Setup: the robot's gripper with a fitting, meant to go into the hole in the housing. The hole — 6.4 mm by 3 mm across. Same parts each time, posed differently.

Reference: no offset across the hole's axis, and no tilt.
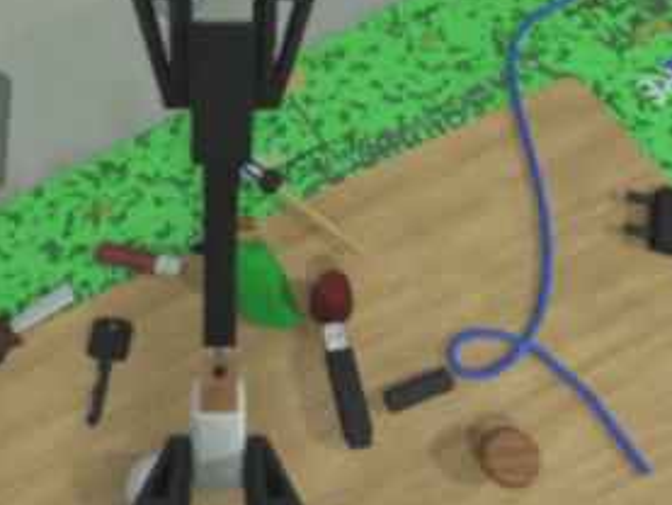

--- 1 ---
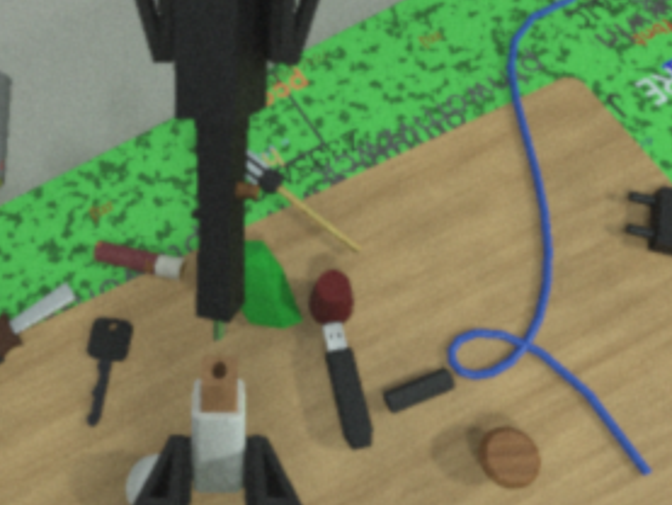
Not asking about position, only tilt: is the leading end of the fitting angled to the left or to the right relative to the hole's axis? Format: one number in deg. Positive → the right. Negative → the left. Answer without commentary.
0

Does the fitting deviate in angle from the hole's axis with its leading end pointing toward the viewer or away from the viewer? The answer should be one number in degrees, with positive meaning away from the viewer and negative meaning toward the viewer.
0

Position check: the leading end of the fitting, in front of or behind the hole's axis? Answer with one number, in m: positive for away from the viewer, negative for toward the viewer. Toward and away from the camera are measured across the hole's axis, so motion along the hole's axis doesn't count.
-0.004
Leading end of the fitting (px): (220, 334)

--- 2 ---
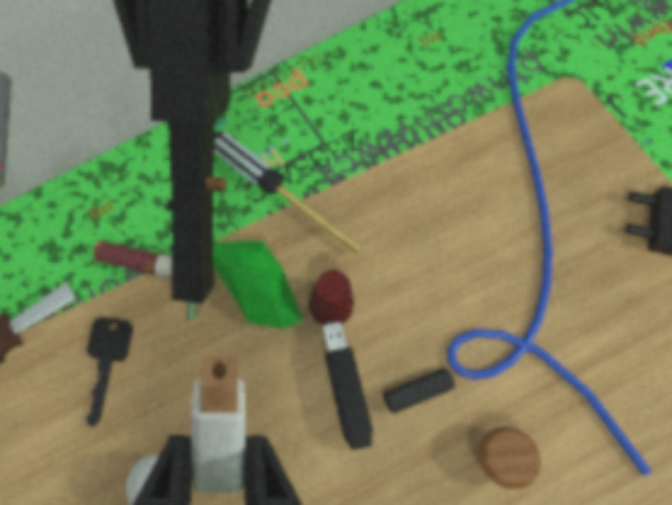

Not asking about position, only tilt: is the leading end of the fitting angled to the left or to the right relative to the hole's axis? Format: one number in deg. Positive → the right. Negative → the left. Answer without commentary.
0

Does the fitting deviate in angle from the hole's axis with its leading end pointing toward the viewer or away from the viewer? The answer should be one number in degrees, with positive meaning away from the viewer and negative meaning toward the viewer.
0

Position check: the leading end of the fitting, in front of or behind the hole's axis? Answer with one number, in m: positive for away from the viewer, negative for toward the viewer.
0.008
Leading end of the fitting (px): (193, 315)
